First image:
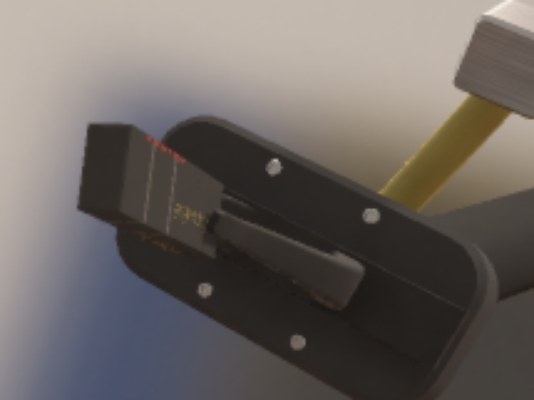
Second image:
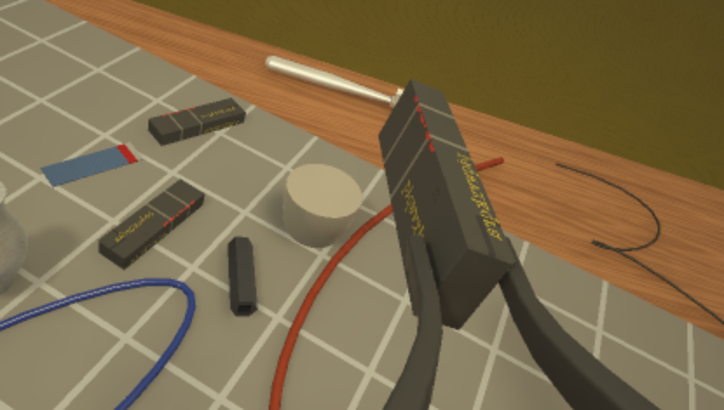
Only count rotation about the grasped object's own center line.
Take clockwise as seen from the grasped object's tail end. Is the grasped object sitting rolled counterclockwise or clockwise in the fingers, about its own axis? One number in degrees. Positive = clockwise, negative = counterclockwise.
24

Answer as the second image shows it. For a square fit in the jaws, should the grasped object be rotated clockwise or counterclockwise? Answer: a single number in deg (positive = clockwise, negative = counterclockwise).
-24

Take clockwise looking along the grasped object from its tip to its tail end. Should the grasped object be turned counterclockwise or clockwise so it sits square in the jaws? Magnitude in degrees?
clockwise, 24 degrees

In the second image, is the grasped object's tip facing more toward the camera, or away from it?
away

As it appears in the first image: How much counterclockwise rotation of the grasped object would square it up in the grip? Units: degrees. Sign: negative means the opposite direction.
-24
